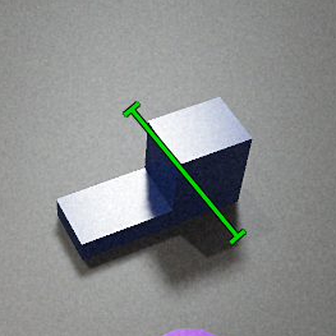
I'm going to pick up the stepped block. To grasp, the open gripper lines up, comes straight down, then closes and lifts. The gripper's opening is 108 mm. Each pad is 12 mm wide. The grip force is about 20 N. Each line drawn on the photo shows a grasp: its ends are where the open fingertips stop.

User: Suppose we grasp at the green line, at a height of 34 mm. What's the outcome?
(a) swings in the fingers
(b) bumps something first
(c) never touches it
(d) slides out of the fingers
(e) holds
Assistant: e
